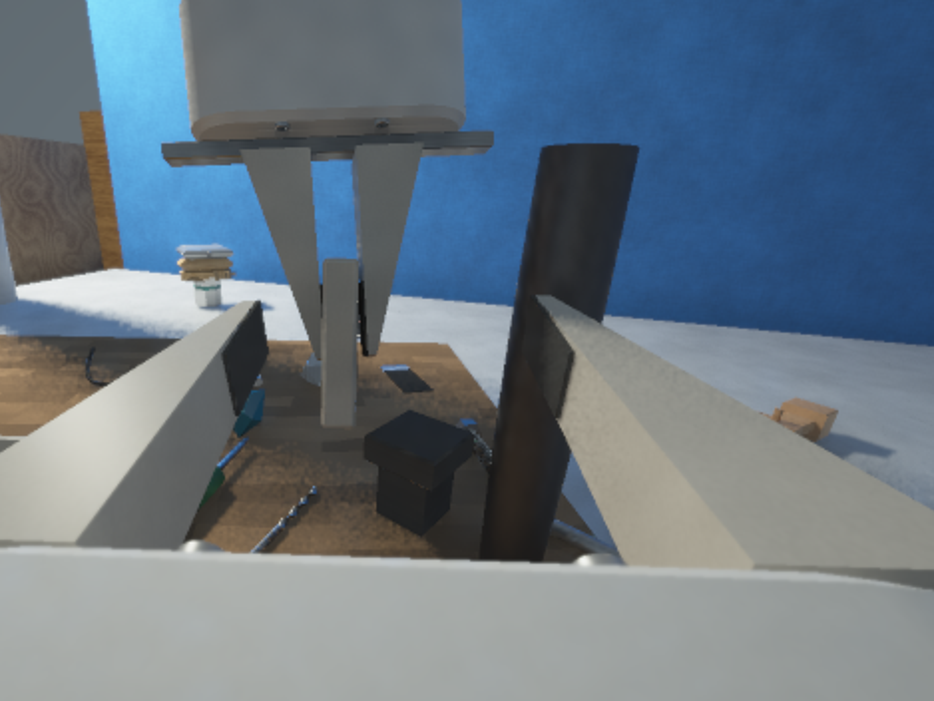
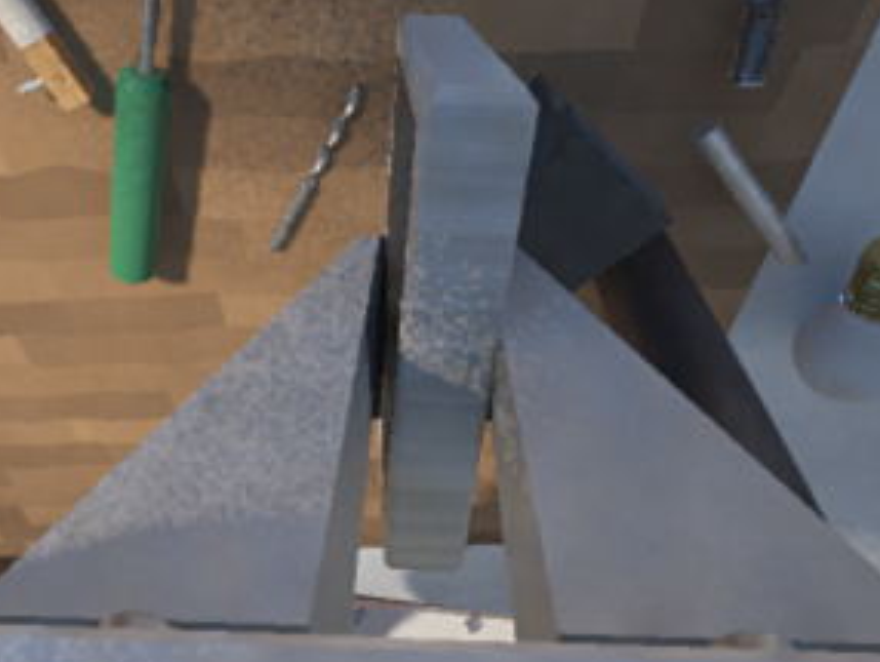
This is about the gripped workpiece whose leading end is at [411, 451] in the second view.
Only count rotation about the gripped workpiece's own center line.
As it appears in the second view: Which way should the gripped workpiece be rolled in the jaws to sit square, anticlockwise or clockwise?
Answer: clockwise
